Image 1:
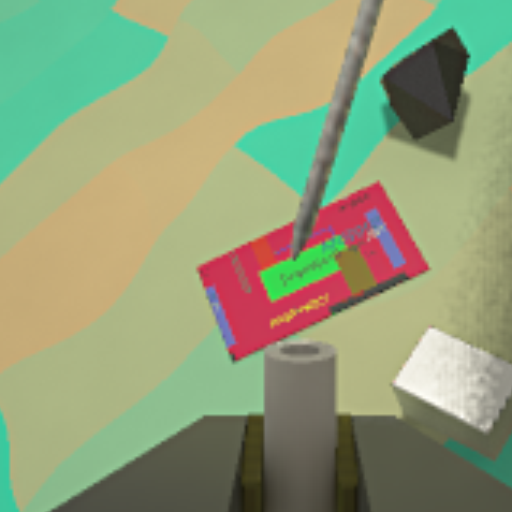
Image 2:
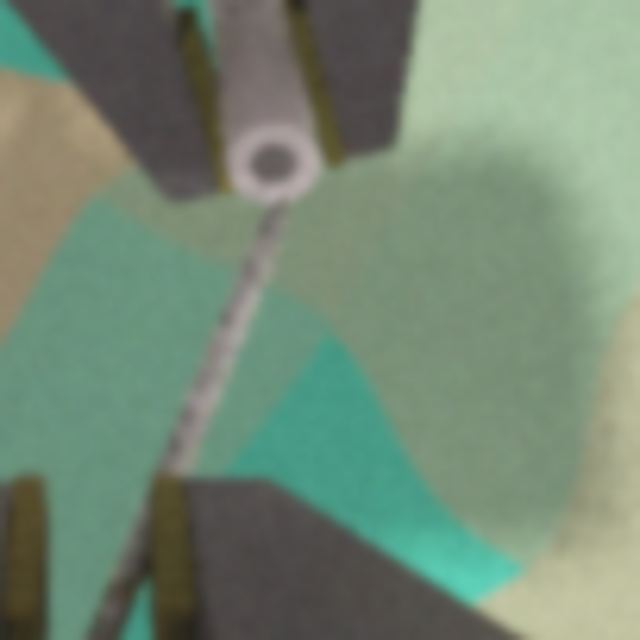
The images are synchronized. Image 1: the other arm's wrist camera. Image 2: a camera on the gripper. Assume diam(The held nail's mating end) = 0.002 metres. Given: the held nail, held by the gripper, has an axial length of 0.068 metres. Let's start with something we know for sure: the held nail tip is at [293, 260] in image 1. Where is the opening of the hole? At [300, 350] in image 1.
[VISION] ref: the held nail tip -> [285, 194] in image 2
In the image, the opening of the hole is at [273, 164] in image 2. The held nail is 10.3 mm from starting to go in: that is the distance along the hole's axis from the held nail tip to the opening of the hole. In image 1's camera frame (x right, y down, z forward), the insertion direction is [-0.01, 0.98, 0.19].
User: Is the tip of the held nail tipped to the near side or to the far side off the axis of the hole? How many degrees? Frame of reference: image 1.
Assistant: far side, 4 deg

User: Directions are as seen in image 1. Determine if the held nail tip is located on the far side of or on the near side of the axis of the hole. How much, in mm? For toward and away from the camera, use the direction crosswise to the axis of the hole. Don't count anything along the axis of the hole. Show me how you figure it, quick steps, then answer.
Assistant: Image 1: tip at [293, 260], hole at [300, 350]
Image 2: tip at [285, 194], hole at [273, 164]
Let g be the gap along the axis, d the offset away from image 1's camera, and s the offset to the right in image 1
s ≈ -0.8 mm
In image 1 it looks 9.0 mm out along the axis: 0.95 g + 0.3 d = 9.0
In image 2 it looks 2.5 mm out along the axis: 0.49 g + 0.87 d + 0.07 s = 2.5
Solving: g = 10.4 mm, d = -2.9 mm
Answer: near side, 2.9 mm

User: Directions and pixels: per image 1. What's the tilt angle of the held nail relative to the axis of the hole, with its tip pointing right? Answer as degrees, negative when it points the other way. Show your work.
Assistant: Tip at [293, 260]
20 mm back along its center line: [352, 67]
If it were straight, that would be at [294, 57]
The difference has a component of 57.3 px right
At about 10.43 px/mm, that's 57.3 / 10.43 = 5.5 mm
Its tail end leans asin(5.5 / 20) = 16° that way, so its tip points left
Answer: -16

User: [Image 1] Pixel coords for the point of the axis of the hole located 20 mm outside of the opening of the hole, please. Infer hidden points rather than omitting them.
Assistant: [301, 161]

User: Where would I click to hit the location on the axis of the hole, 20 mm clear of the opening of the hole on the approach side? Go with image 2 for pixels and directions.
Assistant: [295, 291]

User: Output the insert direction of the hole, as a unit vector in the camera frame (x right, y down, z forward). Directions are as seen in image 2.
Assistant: [-0.01, -0.47, 0.88]

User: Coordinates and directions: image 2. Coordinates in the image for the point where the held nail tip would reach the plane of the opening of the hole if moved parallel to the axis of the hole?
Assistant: [275, 133]

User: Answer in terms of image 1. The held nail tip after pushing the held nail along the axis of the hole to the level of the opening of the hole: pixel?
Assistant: [292, 358]
